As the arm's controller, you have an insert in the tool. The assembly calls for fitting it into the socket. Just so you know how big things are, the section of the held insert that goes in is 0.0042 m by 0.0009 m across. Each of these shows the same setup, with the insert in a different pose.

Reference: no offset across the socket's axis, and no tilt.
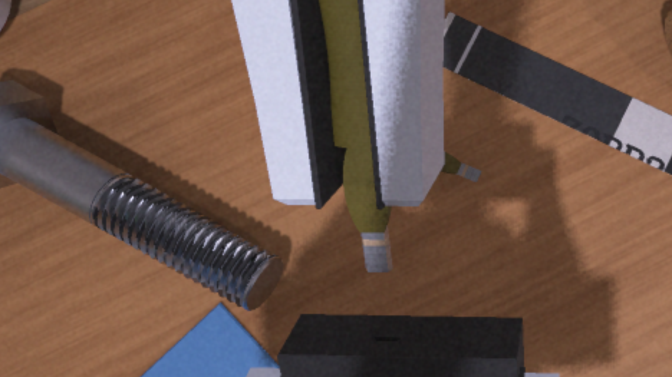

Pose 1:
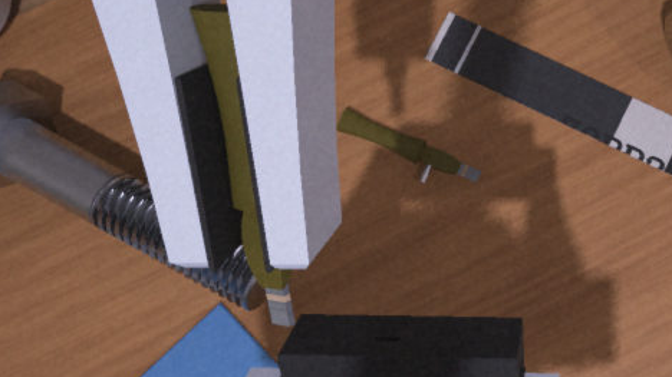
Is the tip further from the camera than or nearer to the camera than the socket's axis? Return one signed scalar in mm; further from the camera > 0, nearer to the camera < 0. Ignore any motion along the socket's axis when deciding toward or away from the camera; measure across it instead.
6.5

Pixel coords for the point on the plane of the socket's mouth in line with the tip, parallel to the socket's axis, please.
(284, 335)

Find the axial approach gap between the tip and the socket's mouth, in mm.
2.2 mm

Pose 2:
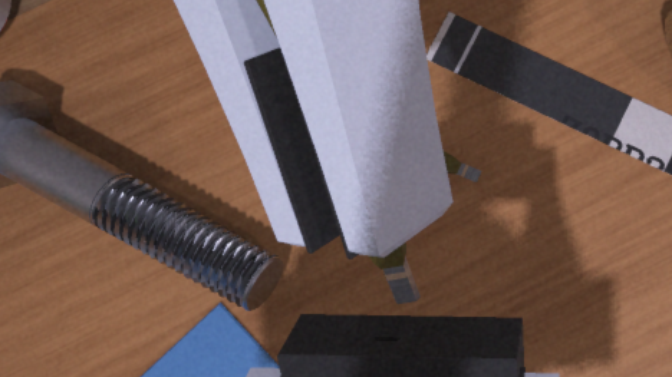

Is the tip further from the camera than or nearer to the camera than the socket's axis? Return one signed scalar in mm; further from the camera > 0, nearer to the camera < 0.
-1.2

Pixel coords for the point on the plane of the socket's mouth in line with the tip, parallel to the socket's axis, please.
(411, 339)

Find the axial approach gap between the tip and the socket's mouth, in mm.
7.4 mm
